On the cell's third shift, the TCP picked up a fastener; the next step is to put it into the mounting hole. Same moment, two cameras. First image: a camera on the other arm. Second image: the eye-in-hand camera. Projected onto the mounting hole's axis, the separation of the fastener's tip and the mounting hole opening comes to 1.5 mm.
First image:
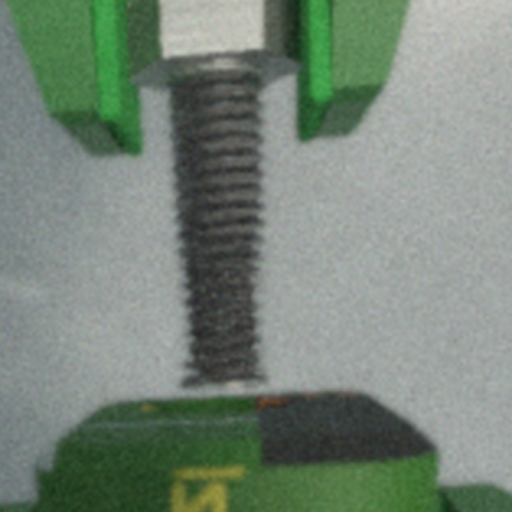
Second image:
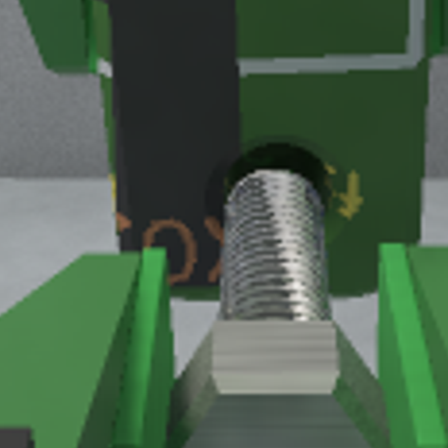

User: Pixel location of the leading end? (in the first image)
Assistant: (224, 386)
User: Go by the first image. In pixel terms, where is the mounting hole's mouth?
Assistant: (220, 404)
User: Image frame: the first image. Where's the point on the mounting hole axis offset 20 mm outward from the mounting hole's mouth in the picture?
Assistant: (211, 153)
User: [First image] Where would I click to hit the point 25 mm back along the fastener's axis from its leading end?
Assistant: (214, 65)
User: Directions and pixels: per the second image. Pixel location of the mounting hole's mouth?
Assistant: (277, 200)
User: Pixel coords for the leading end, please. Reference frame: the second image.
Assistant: (273, 208)
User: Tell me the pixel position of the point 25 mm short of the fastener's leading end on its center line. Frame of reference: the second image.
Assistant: (276, 407)
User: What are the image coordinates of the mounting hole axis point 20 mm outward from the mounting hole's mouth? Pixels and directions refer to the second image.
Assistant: (282, 343)
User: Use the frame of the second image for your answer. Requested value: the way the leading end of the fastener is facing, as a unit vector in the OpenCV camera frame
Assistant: [0.09, -0.51, 0.86]
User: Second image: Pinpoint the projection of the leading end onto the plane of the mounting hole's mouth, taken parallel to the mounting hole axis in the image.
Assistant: (273, 199)
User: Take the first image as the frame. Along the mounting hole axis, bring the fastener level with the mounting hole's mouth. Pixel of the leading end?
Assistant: (225, 404)
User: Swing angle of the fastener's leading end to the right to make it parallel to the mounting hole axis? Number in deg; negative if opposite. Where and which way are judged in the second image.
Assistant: -0.3
